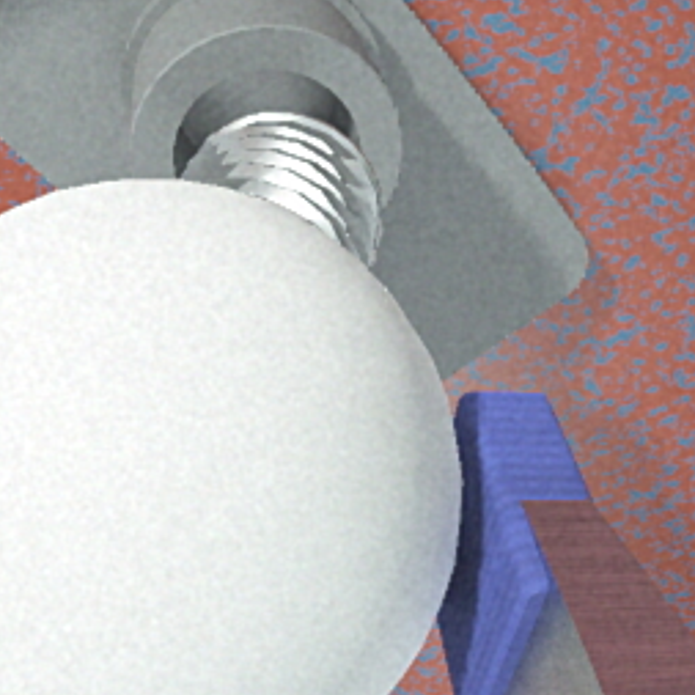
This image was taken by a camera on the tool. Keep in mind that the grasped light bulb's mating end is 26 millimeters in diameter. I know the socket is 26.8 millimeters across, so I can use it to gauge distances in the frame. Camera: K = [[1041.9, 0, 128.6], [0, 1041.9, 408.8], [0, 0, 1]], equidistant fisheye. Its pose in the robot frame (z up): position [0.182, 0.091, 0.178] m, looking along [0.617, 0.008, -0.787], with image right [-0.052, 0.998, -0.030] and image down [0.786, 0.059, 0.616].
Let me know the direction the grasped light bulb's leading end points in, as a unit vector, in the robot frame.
[-0.02, 0.29, -0.96]
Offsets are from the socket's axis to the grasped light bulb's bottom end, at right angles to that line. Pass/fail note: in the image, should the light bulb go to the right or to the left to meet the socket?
To the left
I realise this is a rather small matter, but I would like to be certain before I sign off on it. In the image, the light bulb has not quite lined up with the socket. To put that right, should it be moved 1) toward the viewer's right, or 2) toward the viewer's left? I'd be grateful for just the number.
2
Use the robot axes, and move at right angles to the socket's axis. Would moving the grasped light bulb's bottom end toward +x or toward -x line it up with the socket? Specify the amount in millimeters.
1.3 mm +x
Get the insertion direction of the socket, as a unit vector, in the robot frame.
[0.00, 0.00, -1.00]
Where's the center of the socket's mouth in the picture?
(267, 157)
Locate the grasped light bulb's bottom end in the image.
(286, 200)
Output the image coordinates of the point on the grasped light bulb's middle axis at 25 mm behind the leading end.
(240, 298)
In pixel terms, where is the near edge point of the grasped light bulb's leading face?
(270, 115)
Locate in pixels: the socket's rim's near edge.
(248, 71)
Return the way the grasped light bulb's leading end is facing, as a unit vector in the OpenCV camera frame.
[0.32, -0.59, 0.74]
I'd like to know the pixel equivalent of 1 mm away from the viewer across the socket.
6.4
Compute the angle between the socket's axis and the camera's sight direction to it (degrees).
25
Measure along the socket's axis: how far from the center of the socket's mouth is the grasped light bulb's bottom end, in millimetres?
16.0 mm
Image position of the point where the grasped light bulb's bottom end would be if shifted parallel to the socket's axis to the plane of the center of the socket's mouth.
(275, 150)
